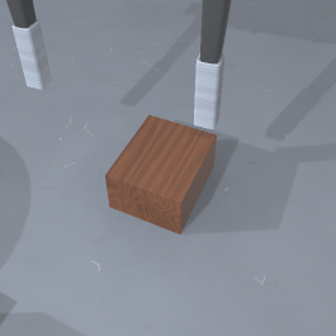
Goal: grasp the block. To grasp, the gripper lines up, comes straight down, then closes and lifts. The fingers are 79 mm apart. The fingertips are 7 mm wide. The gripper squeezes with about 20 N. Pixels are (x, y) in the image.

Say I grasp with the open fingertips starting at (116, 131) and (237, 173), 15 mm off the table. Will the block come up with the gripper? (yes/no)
yes
